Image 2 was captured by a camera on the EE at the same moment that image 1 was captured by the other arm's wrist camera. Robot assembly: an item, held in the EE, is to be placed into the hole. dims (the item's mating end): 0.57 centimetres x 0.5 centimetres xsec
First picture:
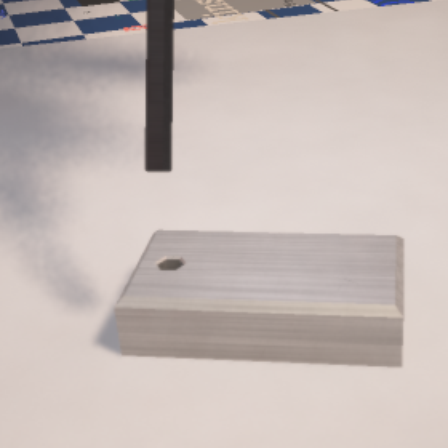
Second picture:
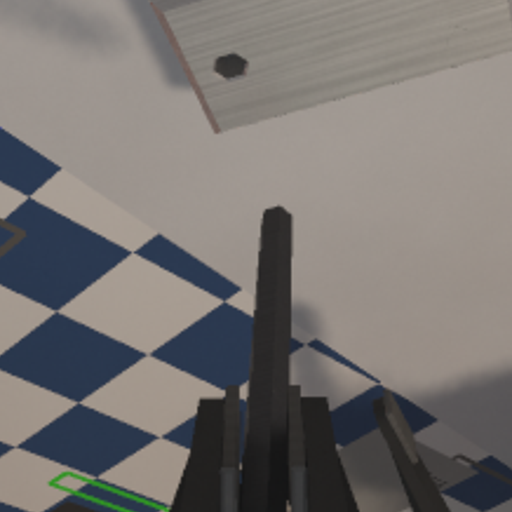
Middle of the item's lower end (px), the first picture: (158, 171)
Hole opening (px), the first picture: (170, 263)
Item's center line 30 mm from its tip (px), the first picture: (160, 24)
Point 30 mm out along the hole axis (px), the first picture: (156, 144)
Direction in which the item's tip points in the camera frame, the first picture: [-0.03, 0.99, 0.12]
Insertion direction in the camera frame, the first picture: [0.04, 0.87, 0.49]
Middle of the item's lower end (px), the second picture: (276, 219)
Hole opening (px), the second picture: (230, 67)
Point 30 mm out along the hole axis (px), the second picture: (237, 183)
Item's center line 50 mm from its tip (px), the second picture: (267, 402)
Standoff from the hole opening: 29.0 mm
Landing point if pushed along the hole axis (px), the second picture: (265, 107)
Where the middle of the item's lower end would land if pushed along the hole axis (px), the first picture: (171, 290)
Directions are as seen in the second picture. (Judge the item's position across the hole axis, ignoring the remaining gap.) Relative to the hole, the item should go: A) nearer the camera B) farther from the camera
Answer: A
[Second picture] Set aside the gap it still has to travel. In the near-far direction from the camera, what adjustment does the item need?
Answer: Move it nearer the camera.
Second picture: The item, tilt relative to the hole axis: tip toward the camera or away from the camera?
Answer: Away
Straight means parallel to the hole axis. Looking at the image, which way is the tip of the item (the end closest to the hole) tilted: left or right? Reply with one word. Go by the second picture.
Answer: right
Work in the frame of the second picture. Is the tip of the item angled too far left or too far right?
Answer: Too far right
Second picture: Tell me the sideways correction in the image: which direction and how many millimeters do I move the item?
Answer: Left, 6.1 mm
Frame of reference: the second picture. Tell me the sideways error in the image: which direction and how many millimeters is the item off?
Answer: Right, 6.1 mm
